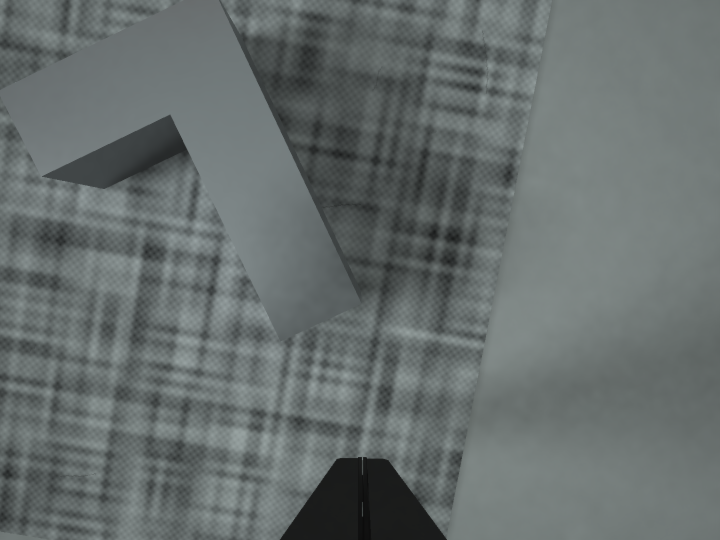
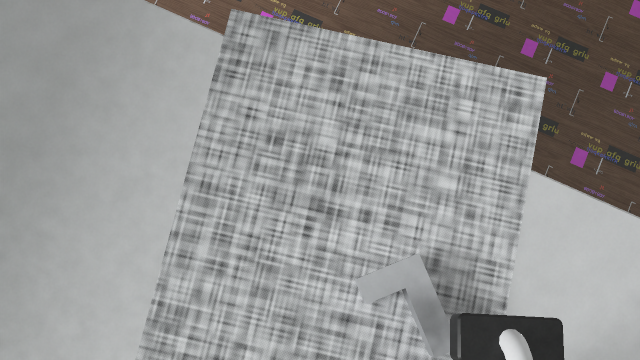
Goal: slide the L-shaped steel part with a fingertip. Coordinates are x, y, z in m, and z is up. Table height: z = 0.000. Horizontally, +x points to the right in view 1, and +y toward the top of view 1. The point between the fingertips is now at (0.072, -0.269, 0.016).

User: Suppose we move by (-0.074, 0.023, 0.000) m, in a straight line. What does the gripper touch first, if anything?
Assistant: Nothing
